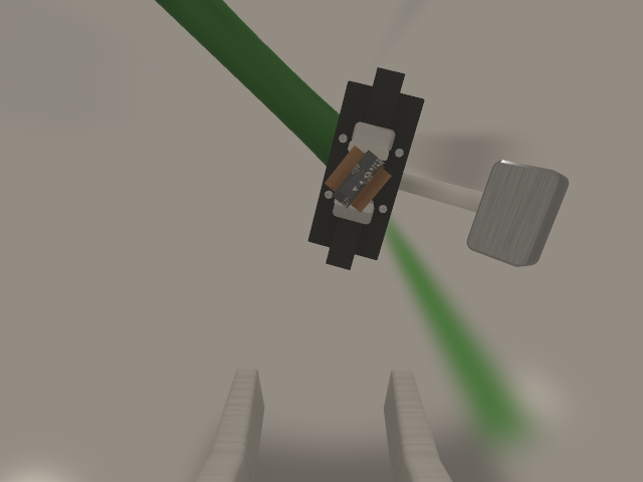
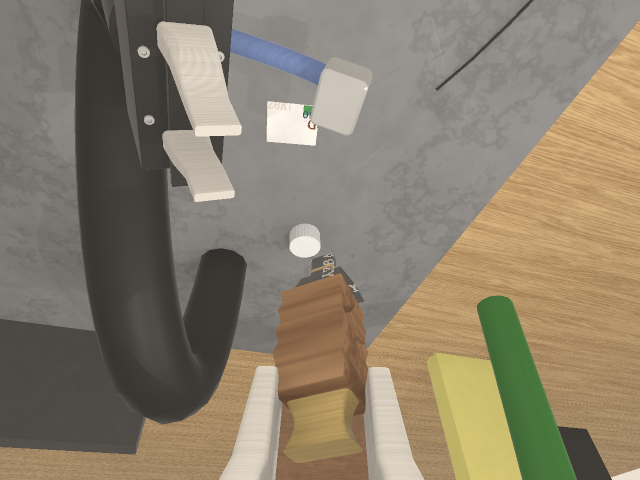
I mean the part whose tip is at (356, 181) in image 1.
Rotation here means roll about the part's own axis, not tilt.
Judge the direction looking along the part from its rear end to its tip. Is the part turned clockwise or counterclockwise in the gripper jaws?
Counterclockwise
